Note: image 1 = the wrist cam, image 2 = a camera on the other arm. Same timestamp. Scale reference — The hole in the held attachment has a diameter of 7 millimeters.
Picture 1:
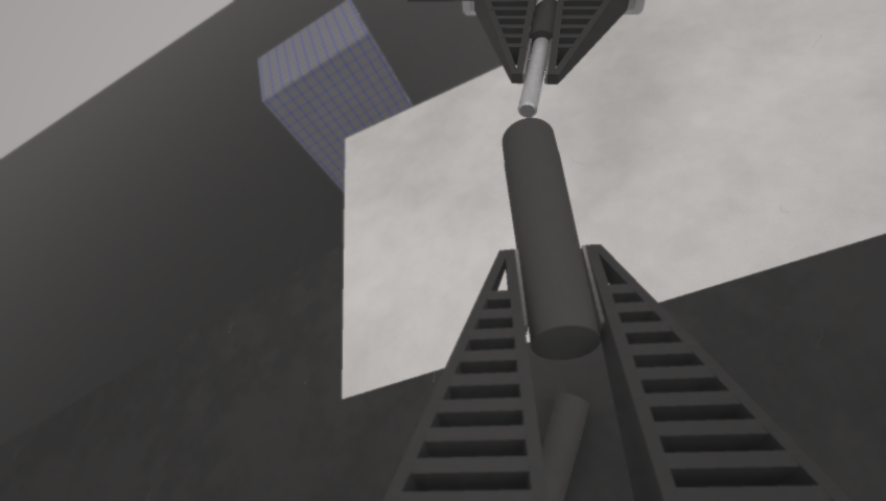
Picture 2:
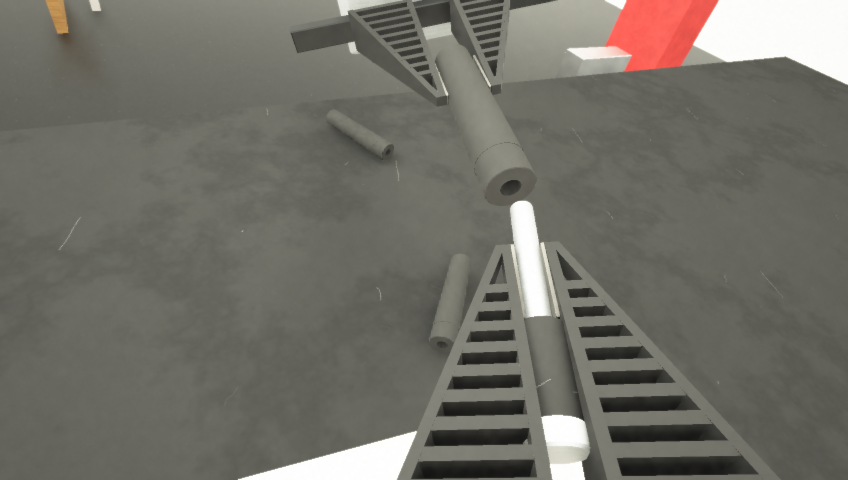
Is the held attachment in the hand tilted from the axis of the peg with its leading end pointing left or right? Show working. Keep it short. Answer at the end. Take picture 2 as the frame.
Leading end at [510, 187]
50 mm back along its center line: [469, 97]
If it were straight, that would be at [499, 103]
The difference has a component of 28.6 px left
At about 2.6 px/mm, that's 28.6 / 2.6 = 11.0 mm
Its rear end leans asin(11.0 / 50) = 13° that way, so its leading end points right
=> right
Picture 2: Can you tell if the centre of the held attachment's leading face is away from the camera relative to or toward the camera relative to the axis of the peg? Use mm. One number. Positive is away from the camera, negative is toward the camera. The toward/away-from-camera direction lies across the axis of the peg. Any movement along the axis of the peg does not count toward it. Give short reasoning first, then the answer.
Picture 2: leading end at [510, 187], peg at [521, 207]
Picture 1: leading end at [527, 139], peg at [527, 111]
Let g be the gap along the axis, d the offset away from picture 2's camera, and s the offset to the right in picture 2
s ≈ -2.2 mm
In picture 2 it looks 6.7 mm out along the axis: 0.7 g - 0.71 d - 0.01 s = 6.7
In picture 1 it looks 8.9 mm out along the axis: 0.62 g + 0.79 d = 8.9
Solving: g = 11.7 mm, d = 2.1 mm
=> +2.1
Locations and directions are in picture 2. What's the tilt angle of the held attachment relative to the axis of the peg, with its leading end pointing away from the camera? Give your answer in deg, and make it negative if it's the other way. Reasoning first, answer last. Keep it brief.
Leading end at [510, 187]
50 mm back along its center line: [469, 97]
If it were straight, that would be at [499, 103]
The difference has a component of 14.2 px toward the camera
At about 2.28 px/mm, that's 14.2 / 2.28 = 6.2 mm
Its rear end leans asin(6.2 / 50) = 7° that way, so its leading end points away from the camera
=> +7
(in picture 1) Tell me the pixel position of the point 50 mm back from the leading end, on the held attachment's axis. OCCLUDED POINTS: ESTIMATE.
[548, 253]
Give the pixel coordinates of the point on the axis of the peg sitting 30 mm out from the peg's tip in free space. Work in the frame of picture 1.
[513, 173]
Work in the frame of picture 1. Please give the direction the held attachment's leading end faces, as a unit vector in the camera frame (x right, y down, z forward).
[0.01, -0.75, 0.66]
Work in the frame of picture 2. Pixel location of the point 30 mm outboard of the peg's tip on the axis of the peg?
[511, 146]
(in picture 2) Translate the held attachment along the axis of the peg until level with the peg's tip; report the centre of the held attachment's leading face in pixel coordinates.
[514, 213]
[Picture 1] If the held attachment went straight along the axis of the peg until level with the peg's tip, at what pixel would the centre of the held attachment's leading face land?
[532, 117]
